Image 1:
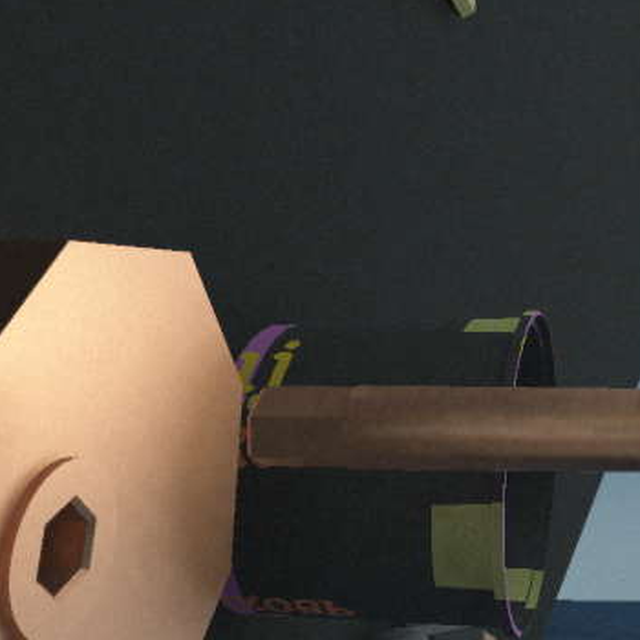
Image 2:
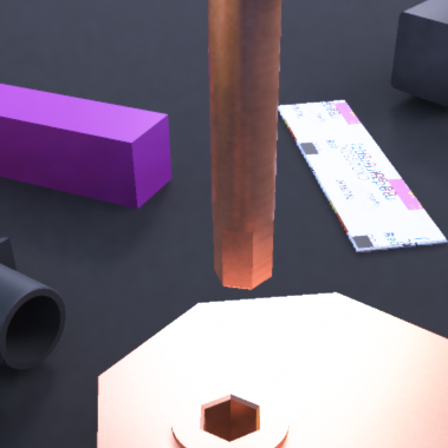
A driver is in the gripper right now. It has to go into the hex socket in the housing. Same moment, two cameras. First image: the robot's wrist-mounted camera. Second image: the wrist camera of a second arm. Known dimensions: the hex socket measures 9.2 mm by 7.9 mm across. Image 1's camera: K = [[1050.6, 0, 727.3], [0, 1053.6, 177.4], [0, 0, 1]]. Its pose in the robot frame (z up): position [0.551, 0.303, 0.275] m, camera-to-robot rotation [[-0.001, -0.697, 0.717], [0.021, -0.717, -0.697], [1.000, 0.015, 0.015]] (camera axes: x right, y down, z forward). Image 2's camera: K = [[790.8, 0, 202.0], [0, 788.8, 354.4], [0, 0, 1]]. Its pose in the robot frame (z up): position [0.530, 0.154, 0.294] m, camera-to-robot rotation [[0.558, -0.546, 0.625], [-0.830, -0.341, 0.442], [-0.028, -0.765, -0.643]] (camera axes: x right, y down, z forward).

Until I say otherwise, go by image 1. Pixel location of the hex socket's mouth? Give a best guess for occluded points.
(67, 548)

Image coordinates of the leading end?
(261, 425)

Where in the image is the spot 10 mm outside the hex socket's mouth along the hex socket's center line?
(167, 549)

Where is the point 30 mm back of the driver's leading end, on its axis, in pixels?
(544, 429)

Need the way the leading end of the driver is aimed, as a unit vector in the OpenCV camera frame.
[-1.00, -0.01, -0.02]

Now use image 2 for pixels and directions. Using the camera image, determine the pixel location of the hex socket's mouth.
(230, 417)

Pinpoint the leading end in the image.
(242, 275)

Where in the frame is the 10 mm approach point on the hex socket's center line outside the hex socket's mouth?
(229, 366)

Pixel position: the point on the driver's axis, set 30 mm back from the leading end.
(243, 74)

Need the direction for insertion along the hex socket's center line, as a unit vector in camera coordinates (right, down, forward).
[0.03, 0.77, 0.64]

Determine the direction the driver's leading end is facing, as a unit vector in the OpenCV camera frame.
[0.03, 0.77, 0.64]

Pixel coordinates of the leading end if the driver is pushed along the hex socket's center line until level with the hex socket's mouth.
(242, 363)

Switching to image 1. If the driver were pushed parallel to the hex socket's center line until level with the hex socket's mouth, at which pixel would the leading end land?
(96, 424)

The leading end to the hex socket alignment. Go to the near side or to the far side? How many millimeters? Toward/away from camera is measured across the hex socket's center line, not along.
Near side, 1.3 mm

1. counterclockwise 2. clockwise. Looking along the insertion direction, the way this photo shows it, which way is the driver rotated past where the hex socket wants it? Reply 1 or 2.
1

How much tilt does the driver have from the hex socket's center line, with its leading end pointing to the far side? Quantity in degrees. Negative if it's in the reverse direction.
0
